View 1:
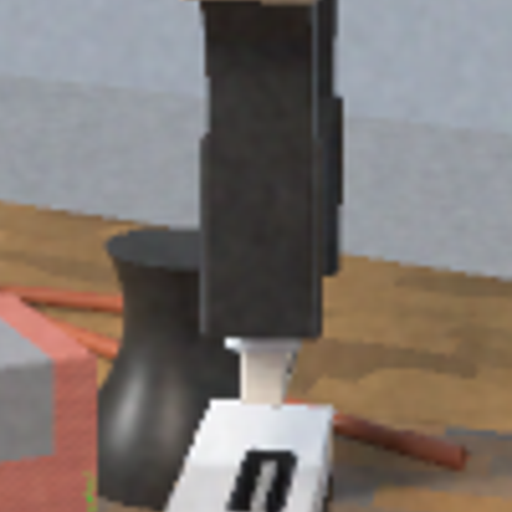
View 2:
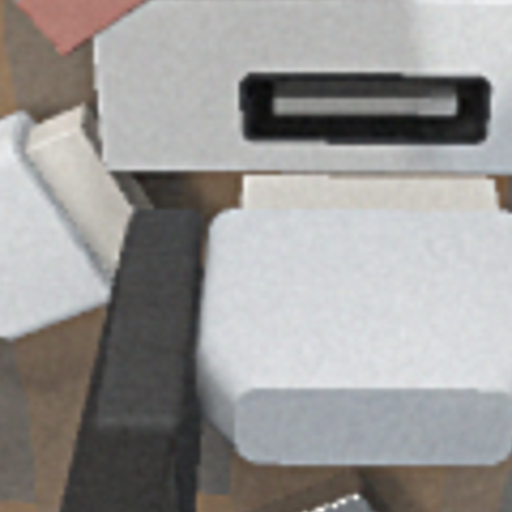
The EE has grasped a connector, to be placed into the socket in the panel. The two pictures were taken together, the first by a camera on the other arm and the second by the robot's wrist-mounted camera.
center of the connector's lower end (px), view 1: [270, 379]
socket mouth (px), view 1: [263, 481]
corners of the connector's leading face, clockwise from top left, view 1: [258, 353], [297, 355], [282, 407], [239, 404]
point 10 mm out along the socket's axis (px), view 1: [265, 430]
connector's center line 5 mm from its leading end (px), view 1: [271, 352]
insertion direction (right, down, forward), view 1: [-0.03, 0.96, 0.26]
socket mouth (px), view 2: [365, 109]
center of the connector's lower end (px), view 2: [368, 202]
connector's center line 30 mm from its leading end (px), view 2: [374, 375]
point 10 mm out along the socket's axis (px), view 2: [367, 152]
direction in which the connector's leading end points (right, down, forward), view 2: [0.02, -0.61, 0.79]
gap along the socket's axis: 20.0 mm
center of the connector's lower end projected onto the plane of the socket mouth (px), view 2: [365, 111]
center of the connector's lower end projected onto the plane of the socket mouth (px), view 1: [265, 481]
